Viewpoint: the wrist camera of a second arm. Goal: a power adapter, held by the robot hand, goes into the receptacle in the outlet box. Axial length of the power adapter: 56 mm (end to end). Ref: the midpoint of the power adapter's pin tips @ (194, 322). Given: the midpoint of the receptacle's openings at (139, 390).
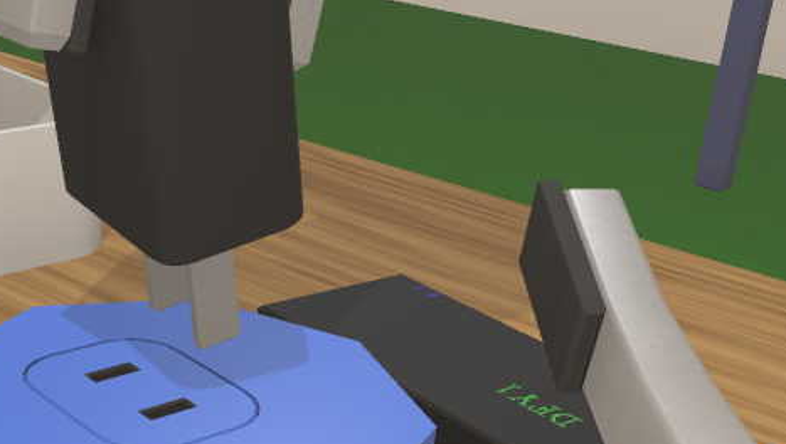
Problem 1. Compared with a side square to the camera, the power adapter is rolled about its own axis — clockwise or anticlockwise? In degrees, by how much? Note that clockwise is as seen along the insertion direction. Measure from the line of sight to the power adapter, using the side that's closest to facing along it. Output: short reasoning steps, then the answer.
Across its tip, its midline runs from (174, 330) to (214, 315)
Square to the camera, that would run from (171, 325) to (217, 319)
So it's rolled about 26° anticlockwise
Answer: 26° anticlockwise

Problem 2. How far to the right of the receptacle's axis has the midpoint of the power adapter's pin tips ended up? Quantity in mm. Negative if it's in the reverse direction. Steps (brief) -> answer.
Tip at (194, 322), receptacle at (139, 390)
Gap along the axis ≈ 8.0 mm
Pushed straight in, it lands at (191, 375)
Its miss has a component of 50.3 px to the right
Scale that way ≈ 7.29 px/mm
Offset = 50.3 / 7.29 = 6.9 mm
Answer: 6.9

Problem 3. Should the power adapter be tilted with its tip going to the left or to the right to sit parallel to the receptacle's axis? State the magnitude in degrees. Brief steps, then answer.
Tip at (194, 322)
30 mm back along its center line: (170, 119)
If it were straight, that would be at (209, 109)
The difference has a component of 39.1 px to the left
At about 7.85 px/mm, that's 39.1 / 7.85 = 5.0 mm
Its top leans asin(5.0 / 30) = 10° that way, so its tip points to the right
Answer: 10° left

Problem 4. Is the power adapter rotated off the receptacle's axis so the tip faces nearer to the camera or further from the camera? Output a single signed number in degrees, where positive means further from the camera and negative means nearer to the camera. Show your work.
If it were straight, the power adapter would be seen about 66° from end-on
It's seen about 59° from end-on
Its top leans 66 - 59 = 7° nearer to the camera, so its tip points further from the camera
Answer: 7

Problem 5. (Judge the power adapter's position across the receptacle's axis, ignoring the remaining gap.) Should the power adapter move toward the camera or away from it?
toward

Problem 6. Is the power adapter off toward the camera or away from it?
away

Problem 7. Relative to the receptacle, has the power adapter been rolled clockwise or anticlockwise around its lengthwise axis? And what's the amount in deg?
9° clockwise

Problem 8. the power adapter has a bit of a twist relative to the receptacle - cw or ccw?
cw
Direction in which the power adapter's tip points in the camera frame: [0.12, 0.87, 0.48]
